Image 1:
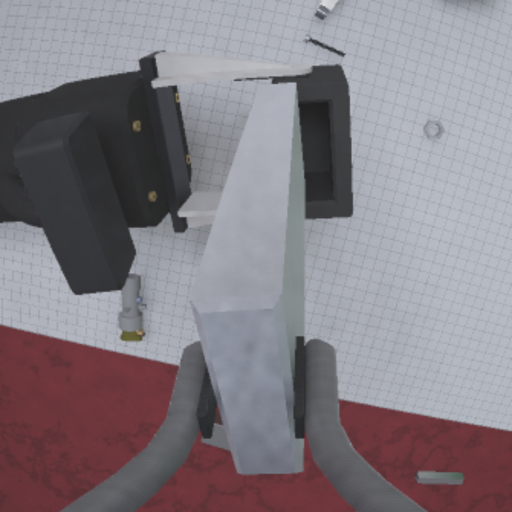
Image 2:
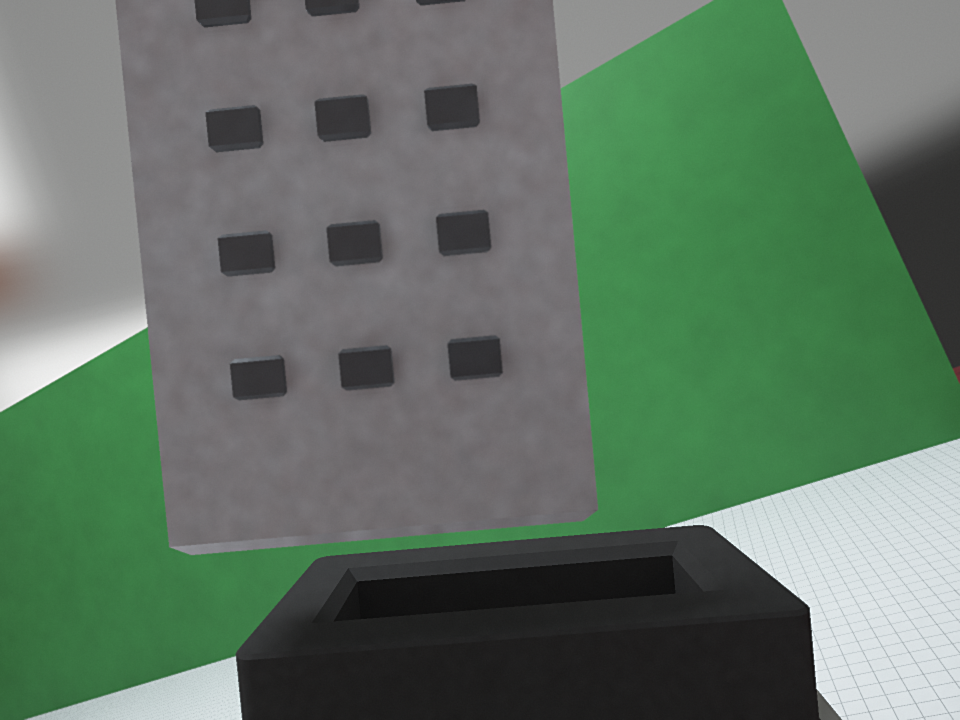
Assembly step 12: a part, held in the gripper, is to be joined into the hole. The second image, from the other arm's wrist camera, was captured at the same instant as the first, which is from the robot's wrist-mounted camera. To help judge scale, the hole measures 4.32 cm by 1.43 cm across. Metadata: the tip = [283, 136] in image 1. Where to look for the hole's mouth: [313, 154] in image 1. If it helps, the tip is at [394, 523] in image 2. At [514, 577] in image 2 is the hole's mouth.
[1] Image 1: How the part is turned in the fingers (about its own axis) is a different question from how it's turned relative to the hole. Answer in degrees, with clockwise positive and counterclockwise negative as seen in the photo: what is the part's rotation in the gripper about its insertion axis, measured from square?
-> -2.7°

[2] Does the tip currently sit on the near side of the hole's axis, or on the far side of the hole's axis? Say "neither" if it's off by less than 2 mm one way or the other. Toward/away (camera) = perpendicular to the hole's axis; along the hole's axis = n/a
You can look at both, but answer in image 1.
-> near side

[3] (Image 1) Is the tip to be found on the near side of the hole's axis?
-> yes

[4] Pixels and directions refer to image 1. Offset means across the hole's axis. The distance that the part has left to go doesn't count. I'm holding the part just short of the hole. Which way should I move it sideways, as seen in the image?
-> Right.

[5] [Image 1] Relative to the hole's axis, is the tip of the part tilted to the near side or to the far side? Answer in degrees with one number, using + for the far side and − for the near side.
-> 0.0

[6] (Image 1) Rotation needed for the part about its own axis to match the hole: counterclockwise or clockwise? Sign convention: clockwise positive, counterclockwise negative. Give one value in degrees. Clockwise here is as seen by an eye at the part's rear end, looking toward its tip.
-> 0.4
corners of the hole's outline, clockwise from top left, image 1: [291, 104], [328, 102], [333, 201], [299, 203]
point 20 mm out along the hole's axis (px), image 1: [314, 173]
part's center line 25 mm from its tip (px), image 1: [280, 160]
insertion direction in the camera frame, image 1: [0.03, -0.66, 0.75]
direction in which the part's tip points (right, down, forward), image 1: [0.03, -0.66, 0.75]
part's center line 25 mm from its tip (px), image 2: [372, 291]
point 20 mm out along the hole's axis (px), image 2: [499, 418]
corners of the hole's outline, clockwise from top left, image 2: [356, 570], [671, 544], [708, 585], [327, 616]
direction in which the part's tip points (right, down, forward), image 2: [0.09, 1.00, 0.01]
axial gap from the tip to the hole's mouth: 11 mm
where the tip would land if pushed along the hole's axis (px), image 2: [403, 623]
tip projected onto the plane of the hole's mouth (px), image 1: [284, 127]

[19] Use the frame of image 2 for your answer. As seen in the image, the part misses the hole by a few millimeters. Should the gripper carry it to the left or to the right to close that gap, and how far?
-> To the right, 13 mm
